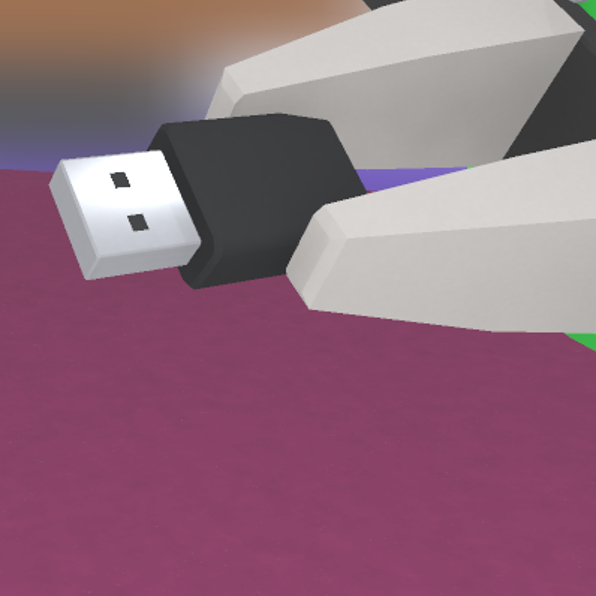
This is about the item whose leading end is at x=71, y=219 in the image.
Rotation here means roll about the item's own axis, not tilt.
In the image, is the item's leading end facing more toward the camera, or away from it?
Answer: Toward

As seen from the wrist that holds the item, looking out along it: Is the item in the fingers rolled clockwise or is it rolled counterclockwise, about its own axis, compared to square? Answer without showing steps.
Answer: Counterclockwise

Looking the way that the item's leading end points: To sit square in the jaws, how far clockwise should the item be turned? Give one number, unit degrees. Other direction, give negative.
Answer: 12
